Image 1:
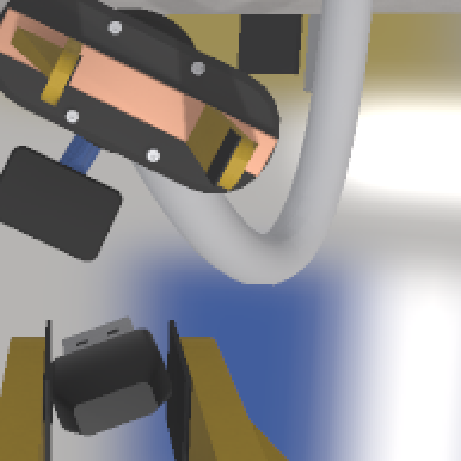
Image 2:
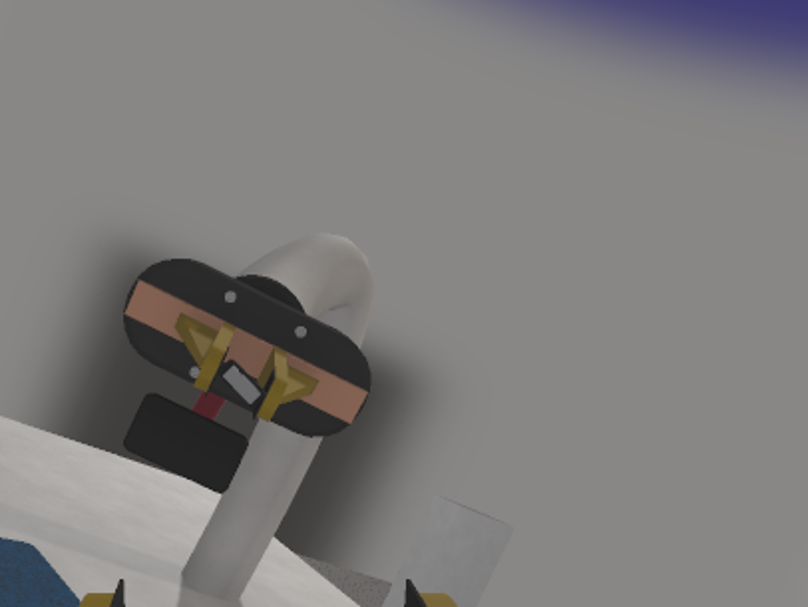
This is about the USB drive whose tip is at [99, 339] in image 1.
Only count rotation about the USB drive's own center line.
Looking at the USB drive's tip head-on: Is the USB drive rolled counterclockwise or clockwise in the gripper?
Clockwise
